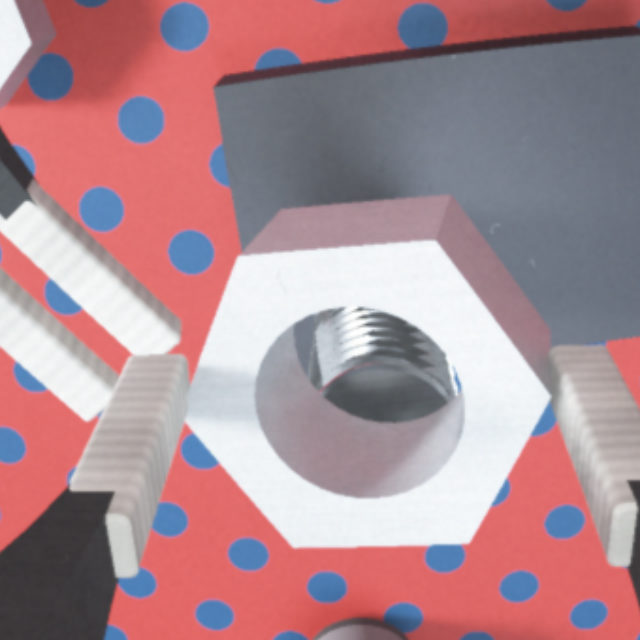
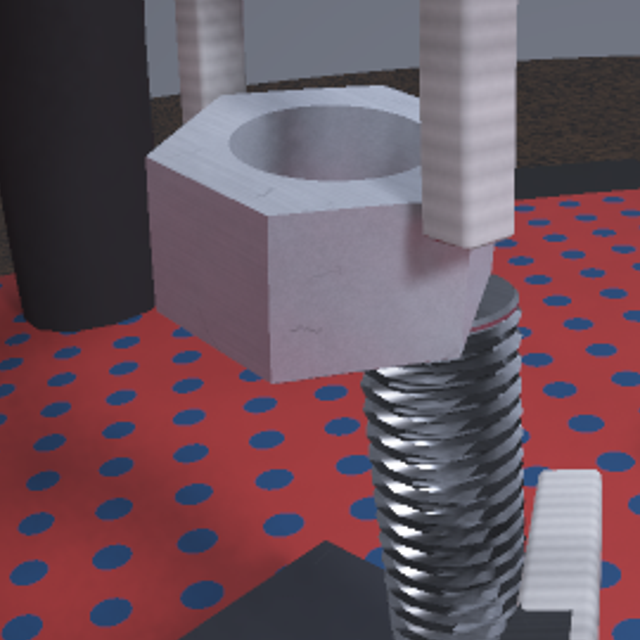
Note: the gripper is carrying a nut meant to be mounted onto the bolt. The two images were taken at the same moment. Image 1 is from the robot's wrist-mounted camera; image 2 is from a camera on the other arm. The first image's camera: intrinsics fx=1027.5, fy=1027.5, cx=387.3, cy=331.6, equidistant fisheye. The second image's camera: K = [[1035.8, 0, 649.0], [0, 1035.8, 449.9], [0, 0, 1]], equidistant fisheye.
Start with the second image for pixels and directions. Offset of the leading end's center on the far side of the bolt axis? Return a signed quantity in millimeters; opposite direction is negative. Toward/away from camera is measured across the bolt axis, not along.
-11
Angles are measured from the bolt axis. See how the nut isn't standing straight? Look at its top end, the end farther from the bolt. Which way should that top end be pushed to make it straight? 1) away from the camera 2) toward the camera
1
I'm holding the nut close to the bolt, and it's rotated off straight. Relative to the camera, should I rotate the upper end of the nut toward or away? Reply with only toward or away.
away
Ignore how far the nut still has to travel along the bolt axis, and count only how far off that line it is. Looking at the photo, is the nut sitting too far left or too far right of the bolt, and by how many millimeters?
Too far left, 14 mm
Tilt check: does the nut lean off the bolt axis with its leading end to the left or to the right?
left
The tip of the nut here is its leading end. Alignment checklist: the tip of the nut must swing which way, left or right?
right
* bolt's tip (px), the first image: [383, 437]
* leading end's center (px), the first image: [384, 340]
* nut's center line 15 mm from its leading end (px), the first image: [365, 387]
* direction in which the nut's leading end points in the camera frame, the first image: [0.14, -0.37, 0.92]
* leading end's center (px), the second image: [329, 290]
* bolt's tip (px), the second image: [437, 294]
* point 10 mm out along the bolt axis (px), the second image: [434, 226]
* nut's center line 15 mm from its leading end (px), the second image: [331, 181]
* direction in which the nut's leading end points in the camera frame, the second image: [-0.17, 0.79, 0.59]
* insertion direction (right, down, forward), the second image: [-0.04, 0.86, 0.51]
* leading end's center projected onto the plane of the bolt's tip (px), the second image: [333, 334]
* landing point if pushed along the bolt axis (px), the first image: [383, 323]
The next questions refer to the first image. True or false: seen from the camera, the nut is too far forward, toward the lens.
True
